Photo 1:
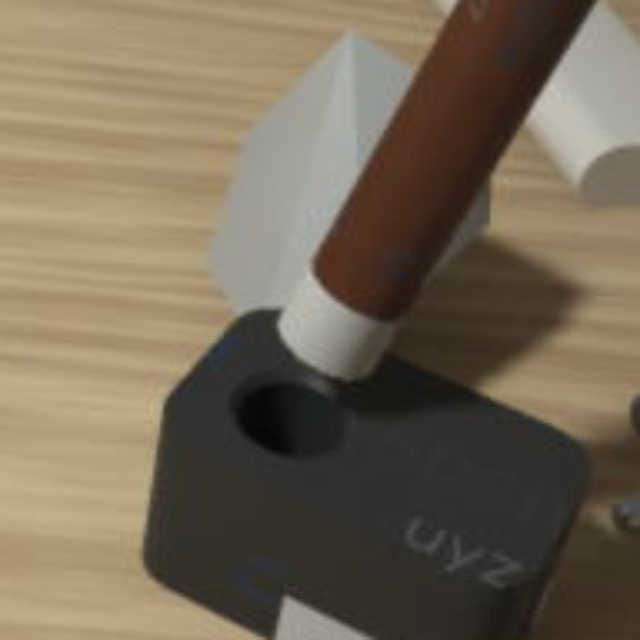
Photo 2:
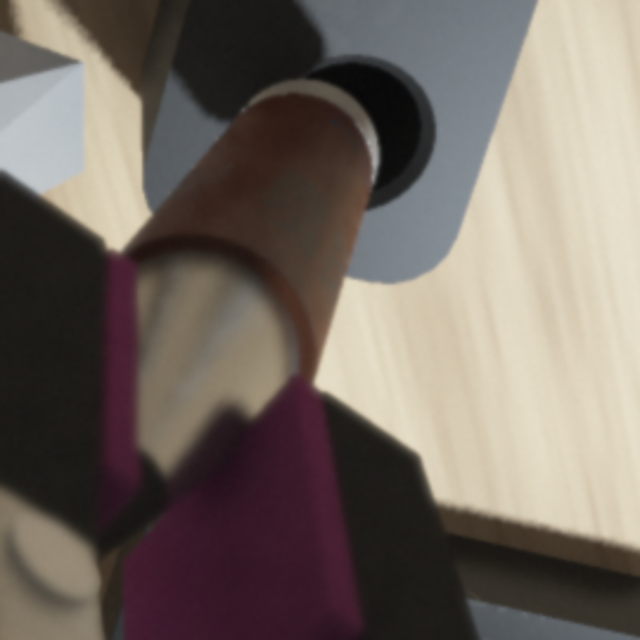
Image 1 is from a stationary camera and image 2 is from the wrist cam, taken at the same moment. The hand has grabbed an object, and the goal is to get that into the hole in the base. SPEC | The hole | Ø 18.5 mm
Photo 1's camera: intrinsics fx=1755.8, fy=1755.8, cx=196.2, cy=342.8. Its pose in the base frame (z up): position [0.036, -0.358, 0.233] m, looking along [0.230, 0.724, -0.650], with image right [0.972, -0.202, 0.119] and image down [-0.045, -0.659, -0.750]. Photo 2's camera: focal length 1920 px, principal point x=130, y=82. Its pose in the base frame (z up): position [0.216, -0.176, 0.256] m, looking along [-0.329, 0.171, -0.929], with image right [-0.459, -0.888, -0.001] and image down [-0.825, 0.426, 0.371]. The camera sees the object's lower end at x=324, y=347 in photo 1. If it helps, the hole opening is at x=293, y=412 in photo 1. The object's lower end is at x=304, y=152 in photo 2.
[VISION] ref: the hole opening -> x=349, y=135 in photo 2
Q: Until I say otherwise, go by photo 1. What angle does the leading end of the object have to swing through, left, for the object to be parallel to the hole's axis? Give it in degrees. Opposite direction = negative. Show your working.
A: Leading end at x=324, y=347
50 mm back along its center line: x=469, y=98
If it were straight, that would be at x=380, y=93
The difference has a component of 89.2 px right
At about 6.73 px/mm, that's 89.2 / 6.73 = 13.3 mm
Its rear end leans asin(13.3 / 50) = 15° that way, so its leading end points left
So: -15
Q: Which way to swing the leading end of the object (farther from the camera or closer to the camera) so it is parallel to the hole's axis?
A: farther
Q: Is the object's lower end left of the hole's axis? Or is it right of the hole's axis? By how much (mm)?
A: right, 2.6 mm
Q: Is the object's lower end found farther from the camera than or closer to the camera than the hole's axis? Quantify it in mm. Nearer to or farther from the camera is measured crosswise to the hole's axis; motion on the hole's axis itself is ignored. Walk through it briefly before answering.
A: Photo 1: leading end at x=324, y=347, hole at x=293, y=412
Photo 2: leading end at x=304, y=152, hole at x=349, y=135
Let g be the gap along the axis, d the offset away from photo 1's camera, and s the offset to the right in photo 1
s ≈ 2.6 mm
In photo 1 it looks 11.6 mm out along the axis: 0.74 g + 0.67 d = 11.6
In photo 2 it looks -5.7 mm across the axis (right is positive): -0.98 d + 0.2 s = -5.7
Solving: g = 9.9 mm, d = 6.3 mm
So: farther, 6.3 mm
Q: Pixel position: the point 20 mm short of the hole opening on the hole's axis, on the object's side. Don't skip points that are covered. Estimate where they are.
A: x=313, y=321
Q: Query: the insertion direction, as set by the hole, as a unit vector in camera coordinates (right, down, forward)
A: [-0.12, 0.75, 0.65]
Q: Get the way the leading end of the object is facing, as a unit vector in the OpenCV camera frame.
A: [-0.40, 0.75, 0.52]
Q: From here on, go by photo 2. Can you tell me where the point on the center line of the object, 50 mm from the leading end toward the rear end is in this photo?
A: x=259, y=234
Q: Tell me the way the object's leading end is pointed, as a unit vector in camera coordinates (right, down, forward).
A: [0.17, -0.12, 0.98]
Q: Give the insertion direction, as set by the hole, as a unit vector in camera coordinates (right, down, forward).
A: [0.00, -0.37, 0.93]
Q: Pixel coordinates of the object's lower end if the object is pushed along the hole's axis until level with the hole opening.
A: x=297, y=120
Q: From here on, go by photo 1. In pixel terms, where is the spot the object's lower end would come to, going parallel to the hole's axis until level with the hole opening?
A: x=314, y=391
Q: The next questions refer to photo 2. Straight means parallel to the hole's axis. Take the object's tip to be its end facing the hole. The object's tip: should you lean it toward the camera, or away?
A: toward
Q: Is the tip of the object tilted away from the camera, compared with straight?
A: Yes
